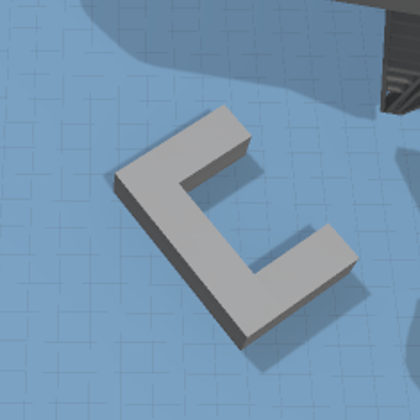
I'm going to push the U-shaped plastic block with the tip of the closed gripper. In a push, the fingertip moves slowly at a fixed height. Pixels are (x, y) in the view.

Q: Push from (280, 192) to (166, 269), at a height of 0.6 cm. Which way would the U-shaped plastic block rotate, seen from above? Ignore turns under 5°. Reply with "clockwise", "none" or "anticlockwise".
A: none
